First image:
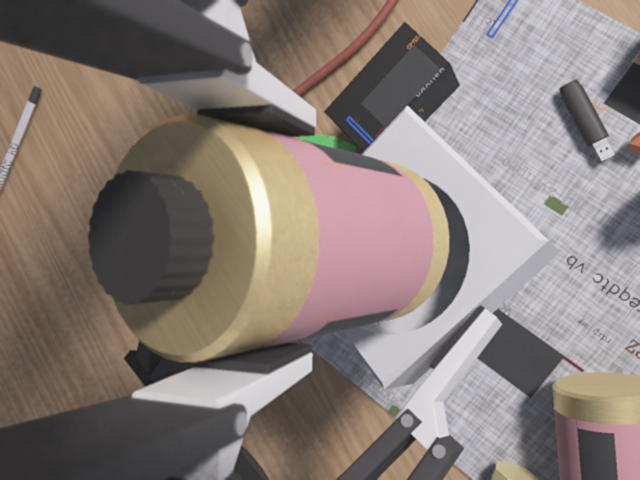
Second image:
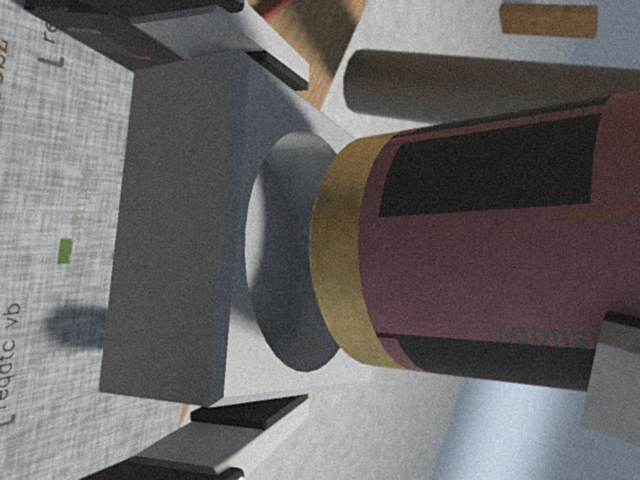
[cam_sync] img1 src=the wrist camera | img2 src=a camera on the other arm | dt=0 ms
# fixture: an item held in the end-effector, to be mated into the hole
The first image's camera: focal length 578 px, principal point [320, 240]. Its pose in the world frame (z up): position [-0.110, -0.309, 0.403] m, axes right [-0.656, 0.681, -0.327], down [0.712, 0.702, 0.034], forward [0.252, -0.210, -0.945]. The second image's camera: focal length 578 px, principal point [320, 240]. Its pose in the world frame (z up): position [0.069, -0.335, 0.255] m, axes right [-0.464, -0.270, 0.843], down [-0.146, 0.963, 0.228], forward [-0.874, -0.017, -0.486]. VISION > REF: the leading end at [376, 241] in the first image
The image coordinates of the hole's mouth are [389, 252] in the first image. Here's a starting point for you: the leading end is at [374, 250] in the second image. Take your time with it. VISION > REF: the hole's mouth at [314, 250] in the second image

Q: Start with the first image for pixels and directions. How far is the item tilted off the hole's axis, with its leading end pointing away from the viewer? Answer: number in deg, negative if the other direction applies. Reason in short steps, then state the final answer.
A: Leading end at [376, 241]
50 mm back along its center line: [292, 239]
If it were straight, that would be at [308, 216]
The difference has a component of 8.5 px away from the viewer
At about 2.82 px/mm, that's 8.5 / 2.82 = 3.0 mm
Its back end leans asin(3.0 / 50) = 3° that way, so its leading end points toward the viewer
So: -3

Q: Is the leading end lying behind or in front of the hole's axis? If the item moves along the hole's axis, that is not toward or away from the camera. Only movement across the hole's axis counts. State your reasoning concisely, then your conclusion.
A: The first image: leading end at [376, 241], hole at [389, 252]
The second image: leading end at [374, 250], hole at [314, 250]
Let g be the gap along the axis, d the offset away from the first image's camera, and s the offset downward in the first image
s ≈ -2.5 mm
In the first image it looks 5.6 mm out along the axis: 0.41 g + 0.91 d + 0.01 s = 5.6
In the second image it looks 15.8 mm out along the axis: 0.88 g - 0.15 d - 0.45 s = 15.8
Solving: g = 16.5 mm, d = -1.2 mm
So: In front

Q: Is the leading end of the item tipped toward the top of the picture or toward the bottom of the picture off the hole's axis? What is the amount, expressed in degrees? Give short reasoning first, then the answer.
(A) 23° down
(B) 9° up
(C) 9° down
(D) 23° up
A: Leading end at [376, 241]
50 mm back along its center line: [292, 239]
If it were straight, that would be at [308, 216]
The difference has a component of 27.2 px toward the bottom of the picture
At about 3.36 px/mm, that's 27.2 / 3.36 = 8.1 mm
Its back end leans asin(8.1 / 50) = 9° that way, so its leading end points toward the top of the picture
So: B

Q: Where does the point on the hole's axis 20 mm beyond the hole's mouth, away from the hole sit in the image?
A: [367, 245]

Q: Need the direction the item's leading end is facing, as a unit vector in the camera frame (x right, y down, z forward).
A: [0.58, 0.01, 0.81]

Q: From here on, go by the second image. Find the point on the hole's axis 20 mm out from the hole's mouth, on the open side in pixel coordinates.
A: [383, 249]

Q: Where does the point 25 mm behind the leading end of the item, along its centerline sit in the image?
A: [465, 248]

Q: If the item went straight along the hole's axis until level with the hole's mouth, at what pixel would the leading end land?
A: [319, 251]

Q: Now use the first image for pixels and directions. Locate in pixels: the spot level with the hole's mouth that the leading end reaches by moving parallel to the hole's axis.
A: [393, 247]
